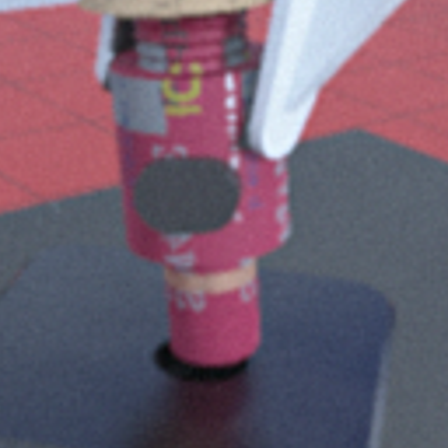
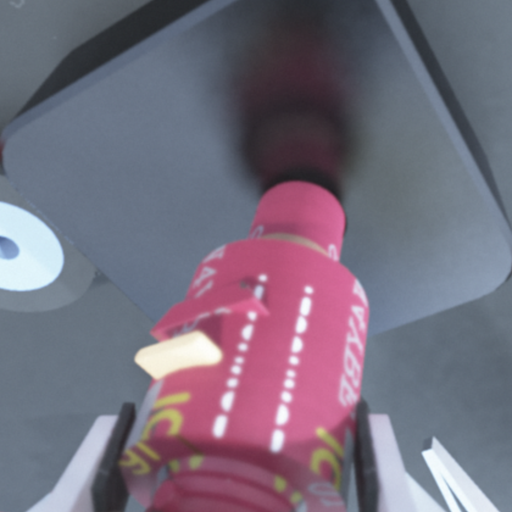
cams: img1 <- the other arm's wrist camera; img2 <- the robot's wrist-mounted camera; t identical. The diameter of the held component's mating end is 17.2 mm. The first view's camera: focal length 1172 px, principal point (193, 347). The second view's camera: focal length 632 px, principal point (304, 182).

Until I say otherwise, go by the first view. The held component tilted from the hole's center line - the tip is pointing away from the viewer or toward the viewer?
Toward
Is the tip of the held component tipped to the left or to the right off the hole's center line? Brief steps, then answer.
Tip at (215, 344)
50 mm back along its center line: (196, 90)
If it were straight, that would be at (233, 92)
The difference has a component of 37.0 px to the left
At about 5.72 px/mm, that's 37.0 / 5.72 = 6.5 mm
Its tail end leans asin(6.5 / 50) = 7° that way, so its tip points to the right
Answer: Right
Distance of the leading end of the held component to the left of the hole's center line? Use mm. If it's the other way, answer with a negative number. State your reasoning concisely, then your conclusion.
Tip at (215, 344), hole at (200, 358)
Gap along the axis ≈ 1.8 mm
Pushed straight in, it lands at (215, 352)
Its miss has a component of 14.0 px to the right
Scale that way ≈ 5.14 px/mm
Offset = 14.0 / 5.14 = 2.7 mm
Answer: -2.7
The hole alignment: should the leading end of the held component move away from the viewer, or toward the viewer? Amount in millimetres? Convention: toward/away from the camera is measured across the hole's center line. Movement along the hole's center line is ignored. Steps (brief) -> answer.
The first view: tip at (215, 344), hole at (200, 358)
The second view: tip at (301, 214), hole at (300, 223)
Let g be the gap along the axis, d the offset away from the first view's camera, and s the offset to the right in the first view
s ≈ 2.7 mm
In the first view it looks 2.9 mm out along the axis: 0.87 g + 0.49 d = 2.9
In the second view it looks -1.8 mm out along the axis: 0.63 g - 0.56 d - 0.54 s = -1.8
Solving: g = 1.8 mm, d = 2.7 mm
Answer: Toward, 2.7 mm
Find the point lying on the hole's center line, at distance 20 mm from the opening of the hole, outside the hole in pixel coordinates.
(206, 264)
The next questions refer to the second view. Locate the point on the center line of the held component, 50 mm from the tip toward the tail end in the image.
(241, 455)
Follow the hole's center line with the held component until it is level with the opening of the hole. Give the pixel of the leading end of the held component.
(302, 208)
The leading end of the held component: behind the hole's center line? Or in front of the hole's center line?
In front
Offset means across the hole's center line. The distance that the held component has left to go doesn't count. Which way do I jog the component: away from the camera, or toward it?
away
